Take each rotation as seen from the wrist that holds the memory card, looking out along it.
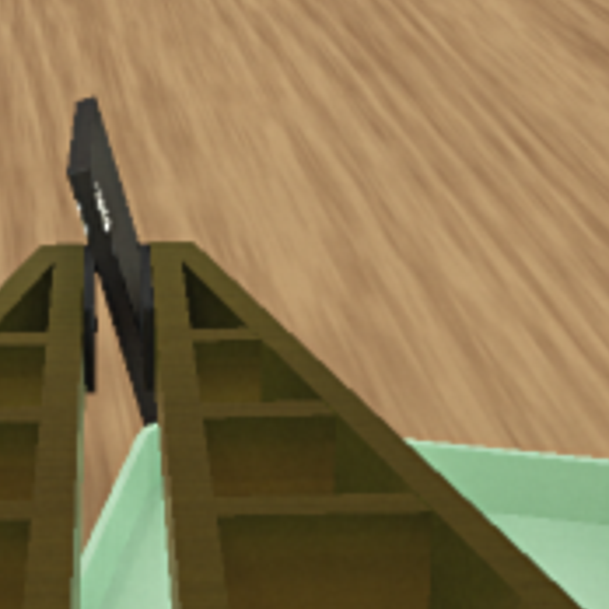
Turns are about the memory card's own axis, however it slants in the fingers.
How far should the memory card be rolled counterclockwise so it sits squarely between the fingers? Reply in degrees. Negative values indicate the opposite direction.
-15
